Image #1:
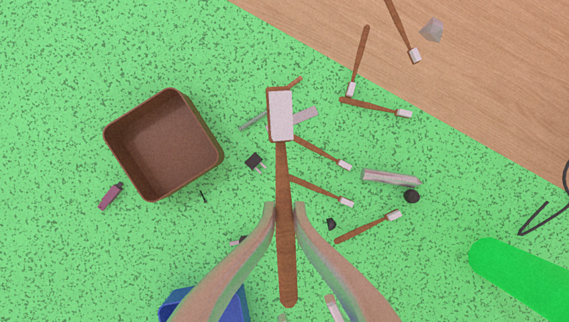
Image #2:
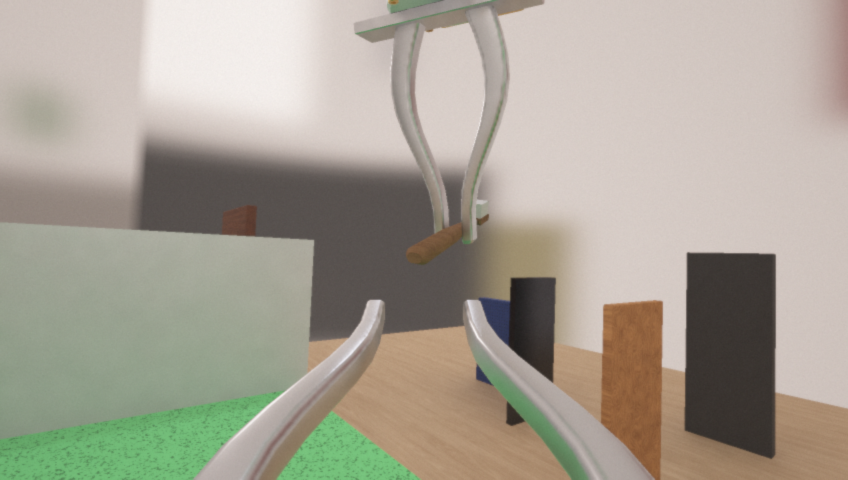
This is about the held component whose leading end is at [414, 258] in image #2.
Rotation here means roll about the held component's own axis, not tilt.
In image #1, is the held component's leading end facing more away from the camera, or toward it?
Away
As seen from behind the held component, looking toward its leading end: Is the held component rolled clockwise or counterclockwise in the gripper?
Counterclockwise
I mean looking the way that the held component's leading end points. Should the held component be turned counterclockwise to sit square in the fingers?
No
